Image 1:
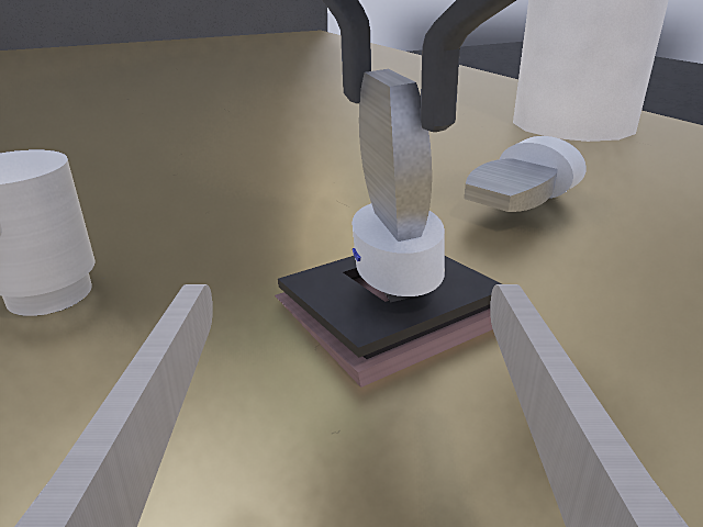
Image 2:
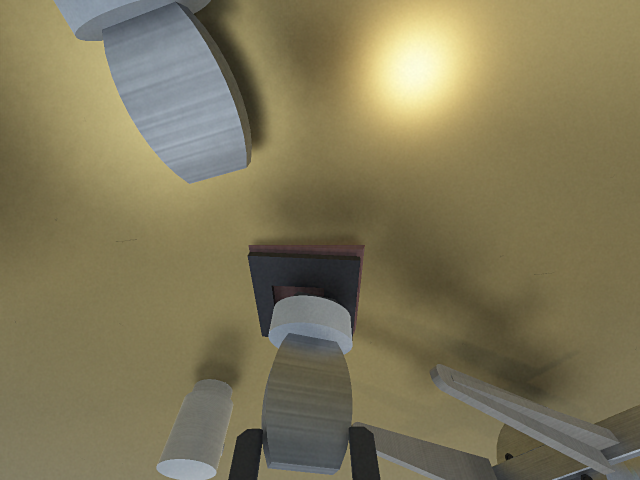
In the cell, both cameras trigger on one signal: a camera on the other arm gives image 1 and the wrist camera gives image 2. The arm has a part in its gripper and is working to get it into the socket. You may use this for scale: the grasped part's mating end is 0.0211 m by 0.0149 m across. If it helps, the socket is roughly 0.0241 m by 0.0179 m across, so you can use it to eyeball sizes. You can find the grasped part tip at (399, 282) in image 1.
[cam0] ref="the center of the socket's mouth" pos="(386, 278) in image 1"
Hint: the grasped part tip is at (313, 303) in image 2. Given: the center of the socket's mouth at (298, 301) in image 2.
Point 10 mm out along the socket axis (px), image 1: (385, 248)
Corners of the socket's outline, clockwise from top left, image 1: (342, 272), (387, 257), (433, 284), (385, 301)
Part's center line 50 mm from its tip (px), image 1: (391, 117)
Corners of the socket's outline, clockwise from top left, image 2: (271, 285), (324, 288), (323, 315), (275, 312)
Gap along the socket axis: 1.3 mm
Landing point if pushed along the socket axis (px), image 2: (313, 301)
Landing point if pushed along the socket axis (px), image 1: (400, 286)

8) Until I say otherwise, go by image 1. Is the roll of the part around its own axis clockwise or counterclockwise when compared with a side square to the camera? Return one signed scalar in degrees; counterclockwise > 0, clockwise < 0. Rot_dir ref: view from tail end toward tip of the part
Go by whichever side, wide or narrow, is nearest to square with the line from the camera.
19

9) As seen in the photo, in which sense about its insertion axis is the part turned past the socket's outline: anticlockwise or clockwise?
clockwise

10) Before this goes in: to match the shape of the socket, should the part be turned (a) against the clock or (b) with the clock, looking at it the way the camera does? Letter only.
a

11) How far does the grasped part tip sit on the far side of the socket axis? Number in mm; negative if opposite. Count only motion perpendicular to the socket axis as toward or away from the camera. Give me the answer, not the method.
-5.8

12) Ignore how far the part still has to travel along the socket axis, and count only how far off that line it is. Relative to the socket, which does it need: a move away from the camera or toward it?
away

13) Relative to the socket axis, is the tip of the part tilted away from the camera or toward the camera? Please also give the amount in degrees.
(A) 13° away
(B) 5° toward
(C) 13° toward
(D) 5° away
D

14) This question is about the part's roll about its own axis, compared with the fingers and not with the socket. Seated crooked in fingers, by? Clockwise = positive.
+16°

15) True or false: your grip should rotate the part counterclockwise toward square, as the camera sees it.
True

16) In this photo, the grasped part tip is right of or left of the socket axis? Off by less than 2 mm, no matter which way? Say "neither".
Right

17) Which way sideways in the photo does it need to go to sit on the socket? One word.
left

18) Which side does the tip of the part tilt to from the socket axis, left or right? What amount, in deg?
Right, 2°
